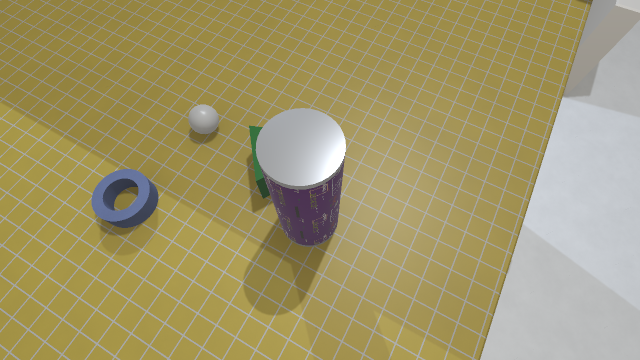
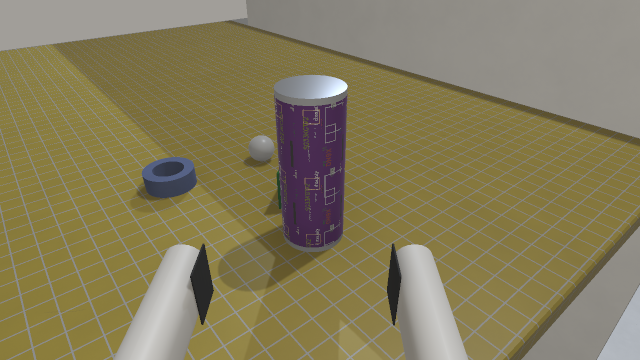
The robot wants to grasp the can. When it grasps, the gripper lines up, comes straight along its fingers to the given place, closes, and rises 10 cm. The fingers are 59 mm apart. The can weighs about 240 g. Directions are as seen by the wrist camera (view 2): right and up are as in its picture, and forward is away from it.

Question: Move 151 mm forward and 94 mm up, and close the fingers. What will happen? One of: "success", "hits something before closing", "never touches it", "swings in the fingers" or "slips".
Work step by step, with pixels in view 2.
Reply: Open fingertips: (268, 88) and (352, 87)
Their height above the table: 135 mm
Way in: clear.
The fingers overlap it by 20 mm from their tips.
Width at the pads: 50 mm
Once gripped, the pads press on it about 15° from head-on.
Weight: about 240 g
Center of mass: (312, 166)
The pads can hold that.
Answer: success

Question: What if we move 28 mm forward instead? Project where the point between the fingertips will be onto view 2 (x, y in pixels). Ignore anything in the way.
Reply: (302, 252)

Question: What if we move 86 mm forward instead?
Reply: (307, 233)

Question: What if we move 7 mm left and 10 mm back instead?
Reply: (274, 274)

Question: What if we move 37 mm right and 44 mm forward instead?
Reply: (389, 245)

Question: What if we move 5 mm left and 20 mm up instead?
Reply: (284, 205)

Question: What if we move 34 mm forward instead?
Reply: (303, 249)

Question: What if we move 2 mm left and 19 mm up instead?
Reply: (294, 211)
